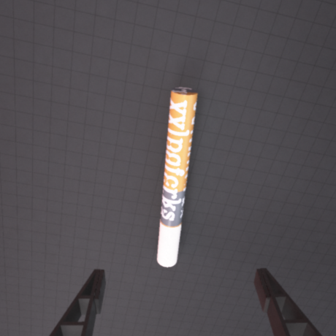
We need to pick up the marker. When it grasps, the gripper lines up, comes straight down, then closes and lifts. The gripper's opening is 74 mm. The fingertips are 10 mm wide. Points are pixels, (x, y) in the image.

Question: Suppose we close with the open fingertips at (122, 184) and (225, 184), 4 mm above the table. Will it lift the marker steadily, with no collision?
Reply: Yes
